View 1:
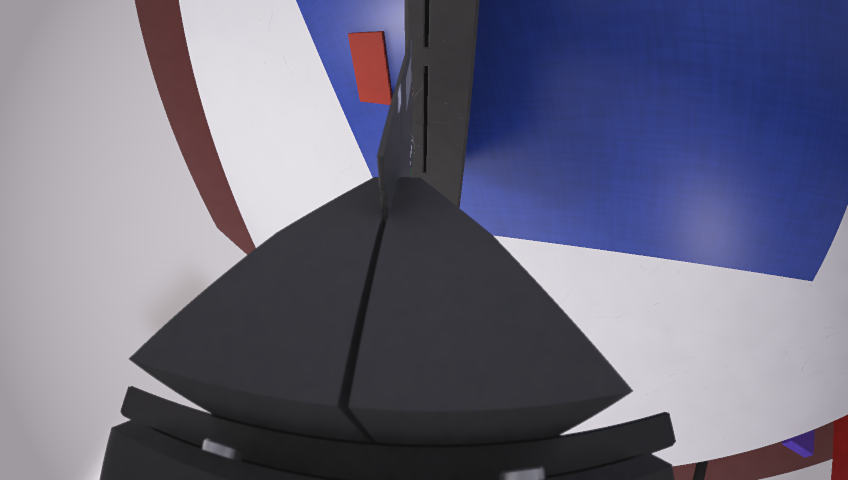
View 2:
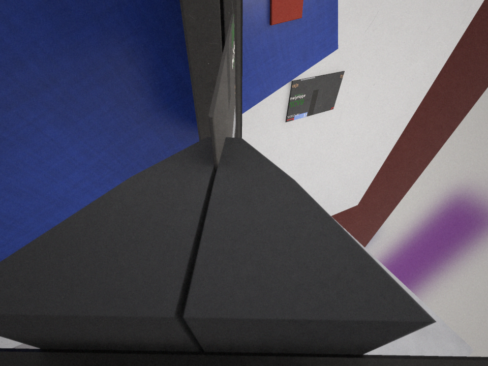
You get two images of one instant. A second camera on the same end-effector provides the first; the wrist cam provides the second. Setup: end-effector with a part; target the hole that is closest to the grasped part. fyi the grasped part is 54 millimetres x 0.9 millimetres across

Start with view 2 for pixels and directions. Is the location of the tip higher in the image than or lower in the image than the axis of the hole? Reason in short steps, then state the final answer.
Tip at (234, 77), hole at (223, 41)
Gap along the axis ≈ 9.4 mm
Pushed straight in, it lands at (234, 71)
Its miss has a component of 29.8 px toward the bottom of the picture
Scale that way ≈ 2.09 px/mm
Offset = 29.8 / 2.09 = 14.3 mm
Answer: Lower

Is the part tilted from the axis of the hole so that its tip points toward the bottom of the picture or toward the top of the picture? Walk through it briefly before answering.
Tip at (234, 77)
50 mm back along its center line: (228, 131)
If it were straight, that would be at (232, 125)
The difference has a component of 6.1 px toward the bottom of the picture
At about 2.44 px/mm, that's 6.1 / 2.44 = 2.5 mm
Its back end leans asin(2.5 / 50) = 3° that way, so its tip points toward the top of the picture
Answer: Up

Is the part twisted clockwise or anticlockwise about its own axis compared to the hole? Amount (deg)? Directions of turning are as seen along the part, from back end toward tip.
0 degrees

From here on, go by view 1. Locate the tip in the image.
(411, 104)

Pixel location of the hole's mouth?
(425, 124)

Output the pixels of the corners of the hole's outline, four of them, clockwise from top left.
(424, 68), (428, 68), (426, 171), (423, 171)

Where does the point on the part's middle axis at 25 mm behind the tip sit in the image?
(407, 131)

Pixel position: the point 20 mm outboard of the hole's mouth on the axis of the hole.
(423, 147)

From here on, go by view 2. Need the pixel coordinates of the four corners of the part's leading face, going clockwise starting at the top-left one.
(232, 17), (234, 17), (235, 121), (234, 121)

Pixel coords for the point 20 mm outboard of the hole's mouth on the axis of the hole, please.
(221, 52)

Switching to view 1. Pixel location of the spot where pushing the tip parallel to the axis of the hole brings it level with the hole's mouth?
(412, 95)

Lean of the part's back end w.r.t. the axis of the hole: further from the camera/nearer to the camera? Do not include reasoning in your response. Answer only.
Nearer

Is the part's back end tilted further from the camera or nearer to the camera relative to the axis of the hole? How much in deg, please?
Nearer, 3 degrees
